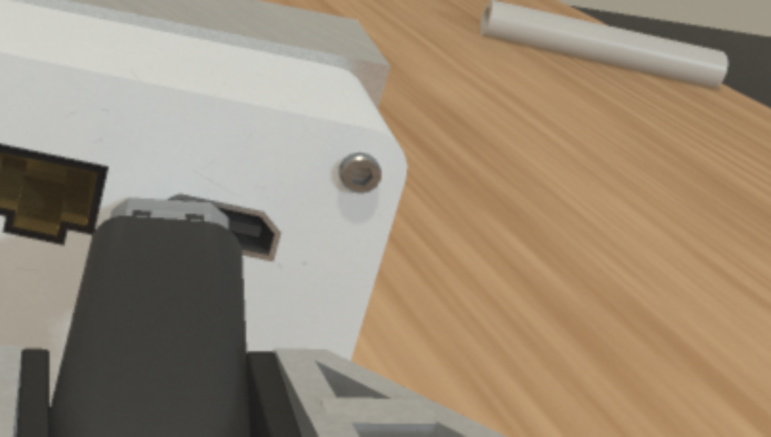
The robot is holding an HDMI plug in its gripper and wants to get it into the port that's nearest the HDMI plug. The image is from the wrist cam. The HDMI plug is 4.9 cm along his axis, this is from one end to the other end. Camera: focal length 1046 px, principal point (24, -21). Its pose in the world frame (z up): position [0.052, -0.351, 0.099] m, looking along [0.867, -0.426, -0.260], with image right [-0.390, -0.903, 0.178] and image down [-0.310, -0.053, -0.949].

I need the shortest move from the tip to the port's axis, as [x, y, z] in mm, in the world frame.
[-2.8, -5.1, -0.3]

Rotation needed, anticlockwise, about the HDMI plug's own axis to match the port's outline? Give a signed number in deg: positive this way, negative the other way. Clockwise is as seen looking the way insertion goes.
-11

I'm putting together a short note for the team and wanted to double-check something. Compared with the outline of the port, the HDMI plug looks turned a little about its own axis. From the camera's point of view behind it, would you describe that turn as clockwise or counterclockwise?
Counterclockwise

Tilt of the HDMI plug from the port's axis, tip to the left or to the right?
right

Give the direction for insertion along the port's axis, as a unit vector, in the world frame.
[0.87, -0.49, 0.00]

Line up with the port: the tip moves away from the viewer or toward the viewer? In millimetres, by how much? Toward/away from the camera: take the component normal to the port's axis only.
away, 2 mm

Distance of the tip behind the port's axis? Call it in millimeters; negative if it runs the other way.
-2

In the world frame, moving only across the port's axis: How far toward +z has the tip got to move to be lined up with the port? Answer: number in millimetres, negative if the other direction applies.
0

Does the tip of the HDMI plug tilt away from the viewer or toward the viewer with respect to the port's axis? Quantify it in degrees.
away, 1°

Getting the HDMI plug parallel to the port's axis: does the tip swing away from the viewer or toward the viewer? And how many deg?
toward, 1°

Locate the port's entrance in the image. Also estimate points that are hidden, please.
(215, 225)

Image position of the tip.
(169, 216)

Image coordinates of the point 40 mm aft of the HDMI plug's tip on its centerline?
(148, 428)

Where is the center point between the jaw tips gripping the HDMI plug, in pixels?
(146, 395)

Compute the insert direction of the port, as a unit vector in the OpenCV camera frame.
[0.10, -0.25, 0.96]

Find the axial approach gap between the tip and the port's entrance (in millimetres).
1 mm

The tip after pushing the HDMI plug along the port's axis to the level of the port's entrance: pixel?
(169, 213)
